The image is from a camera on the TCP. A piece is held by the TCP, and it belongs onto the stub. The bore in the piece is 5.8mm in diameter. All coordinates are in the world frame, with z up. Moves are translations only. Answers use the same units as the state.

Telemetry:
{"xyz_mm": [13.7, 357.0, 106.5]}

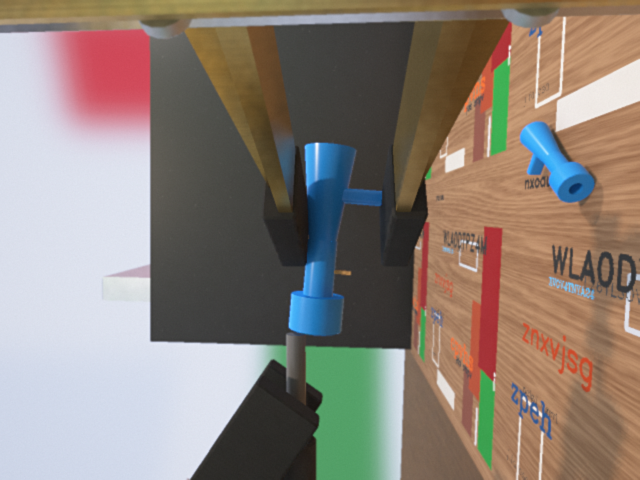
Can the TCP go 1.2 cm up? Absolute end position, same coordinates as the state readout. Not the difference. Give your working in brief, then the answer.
Now at [13.7, 357.0, 106.5]
Move by [0.0, 0.0, 12.0]
x: 13.7 + 0.0 = 13.7
y: 357.0 + 0.0 = 357.0
z: 106.5 + 12.0 = 118.5
Answer: [13.7, 357.0, 118.5]
